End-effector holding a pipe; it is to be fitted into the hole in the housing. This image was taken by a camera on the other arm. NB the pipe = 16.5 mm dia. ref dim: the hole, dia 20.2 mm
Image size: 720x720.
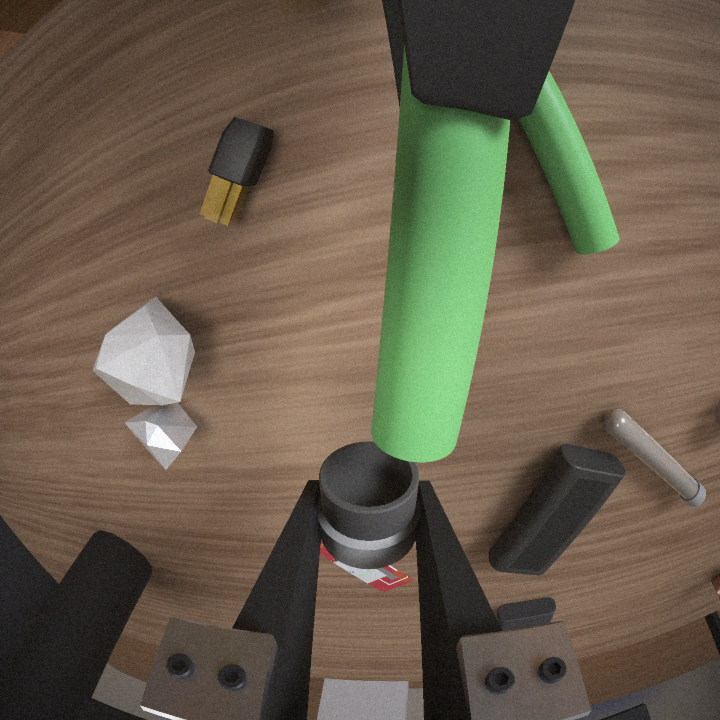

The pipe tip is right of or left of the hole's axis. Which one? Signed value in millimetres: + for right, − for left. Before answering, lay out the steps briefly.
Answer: Leading end at (414,434), hole at (369,473)
Gap along the axis ≈ 17.8 mm
Pushed straight in, it lands at (407,494)
Its miss has a component of 39.8 px right
Scale that way ≈ 4.43 px/mm
Offset = 39.8 / 4.43 = 9.0 mm
Answer: 9.0
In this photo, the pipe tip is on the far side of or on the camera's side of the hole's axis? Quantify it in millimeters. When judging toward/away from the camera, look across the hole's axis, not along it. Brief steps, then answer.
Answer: Leading end at (414,434), hole at (369,473)
Gap along the axis ≈ 17.8 mm
Pushed straight in, it lands at (407,494)
Its miss has a component of 19.6 px towards the camera
Scale that way ≈ 3.24 px/mm
Offset = 19.6 / 3.24 = 6.0 mm
Answer: 6.0 mm to the camera's side
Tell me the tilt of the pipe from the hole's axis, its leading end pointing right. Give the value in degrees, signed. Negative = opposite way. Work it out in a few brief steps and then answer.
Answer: Leading end at (414,434)
50 mm back along its center line: (451,152)
If it were straight, that would be at (431,148)
The difference has a component of 23.5 px right
At about 6.9 px/mm, that's 23.5 / 6.9 = 3.4 mm
Its tail end leans asin(3.4 / 50) = 4° that way, so its leading end points left
Answer: -4
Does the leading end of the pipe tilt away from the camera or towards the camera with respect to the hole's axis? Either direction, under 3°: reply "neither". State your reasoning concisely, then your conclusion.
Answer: If it were straight, the pipe would be seen about 49° from end-on
It's seen about 54° from end-on
Its tail end leans 54 - 49 = 5° away from the camera, so its leading end points towards the camera
Answer: towards
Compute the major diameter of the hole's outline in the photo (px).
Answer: 87
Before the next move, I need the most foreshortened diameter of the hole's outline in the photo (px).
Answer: 62
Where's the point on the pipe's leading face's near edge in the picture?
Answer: (415,462)
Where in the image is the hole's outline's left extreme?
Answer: (326,470)
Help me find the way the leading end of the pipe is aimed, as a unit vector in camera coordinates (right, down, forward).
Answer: [-0.07, 0.90, 0.43]
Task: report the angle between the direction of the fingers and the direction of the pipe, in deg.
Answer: 4
